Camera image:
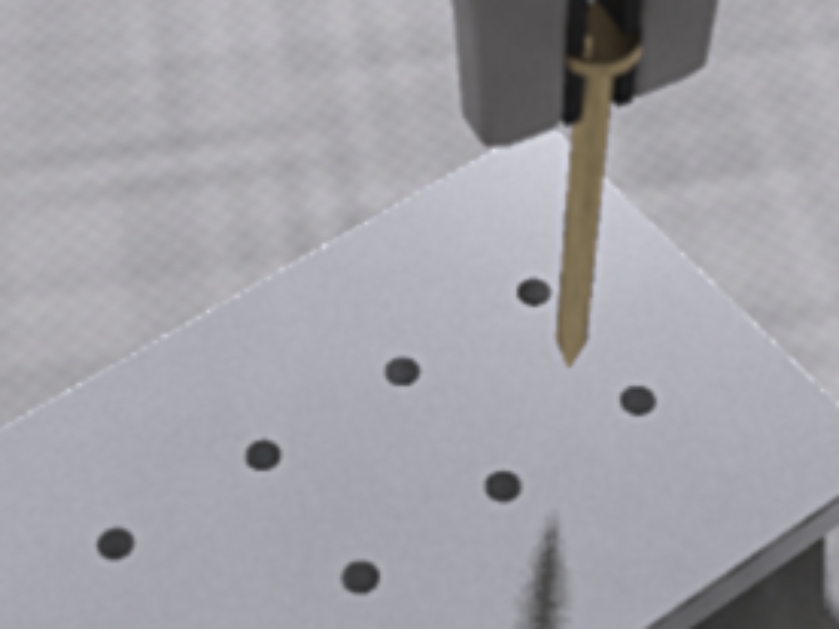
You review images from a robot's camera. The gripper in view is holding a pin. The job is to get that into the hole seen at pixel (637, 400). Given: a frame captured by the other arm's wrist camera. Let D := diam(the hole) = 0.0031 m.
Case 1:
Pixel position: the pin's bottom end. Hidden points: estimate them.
[569, 365]
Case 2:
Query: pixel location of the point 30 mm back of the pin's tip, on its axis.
[591, 112]
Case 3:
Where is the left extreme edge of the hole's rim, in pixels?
[619, 398]
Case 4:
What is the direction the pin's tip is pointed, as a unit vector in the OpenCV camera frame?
[0.03, 0.55, 0.84]
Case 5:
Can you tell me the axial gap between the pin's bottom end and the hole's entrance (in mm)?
7 mm
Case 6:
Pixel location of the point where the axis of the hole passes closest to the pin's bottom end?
[644, 352]
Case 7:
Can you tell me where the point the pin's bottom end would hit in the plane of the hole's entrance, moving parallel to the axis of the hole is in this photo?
[564, 412]
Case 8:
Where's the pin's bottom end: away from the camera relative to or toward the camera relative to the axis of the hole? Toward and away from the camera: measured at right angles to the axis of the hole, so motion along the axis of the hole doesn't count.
Toward
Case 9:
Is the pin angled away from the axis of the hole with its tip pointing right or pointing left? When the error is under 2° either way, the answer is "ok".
ok
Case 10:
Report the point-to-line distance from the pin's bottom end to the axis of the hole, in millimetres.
6 mm
